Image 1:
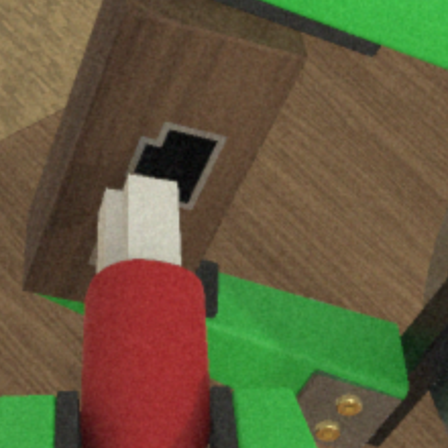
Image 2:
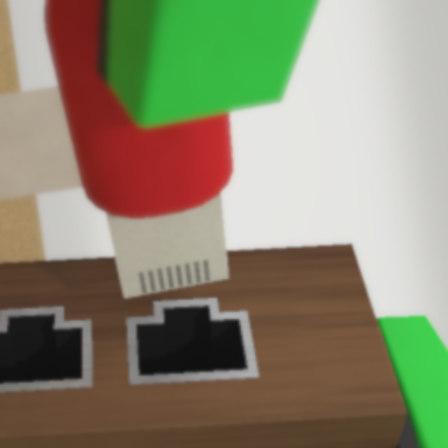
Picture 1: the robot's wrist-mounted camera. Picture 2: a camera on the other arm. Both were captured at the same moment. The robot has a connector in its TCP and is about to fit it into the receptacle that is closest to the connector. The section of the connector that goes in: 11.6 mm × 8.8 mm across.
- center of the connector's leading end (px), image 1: (142, 206)
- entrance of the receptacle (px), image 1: (178, 167)
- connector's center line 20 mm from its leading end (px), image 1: (143, 328)
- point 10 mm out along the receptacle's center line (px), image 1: (183, 215)
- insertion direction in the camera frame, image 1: [-0.02, -0.66, 0.75]
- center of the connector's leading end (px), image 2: (171, 267)
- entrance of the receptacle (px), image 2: (190, 346)
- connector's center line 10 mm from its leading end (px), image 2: (162, 204)
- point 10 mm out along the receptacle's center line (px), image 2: (191, 288)
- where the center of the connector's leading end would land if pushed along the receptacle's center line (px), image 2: (172, 312)
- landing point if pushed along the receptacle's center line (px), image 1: (140, 168)

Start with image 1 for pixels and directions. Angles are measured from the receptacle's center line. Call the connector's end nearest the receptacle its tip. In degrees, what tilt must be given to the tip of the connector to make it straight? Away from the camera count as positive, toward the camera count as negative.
+5°

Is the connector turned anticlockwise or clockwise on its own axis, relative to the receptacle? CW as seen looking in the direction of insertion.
anticlockwise

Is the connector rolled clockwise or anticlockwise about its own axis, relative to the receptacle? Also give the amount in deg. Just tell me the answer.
anticlockwise, 5°

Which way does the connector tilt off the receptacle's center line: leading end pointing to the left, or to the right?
right
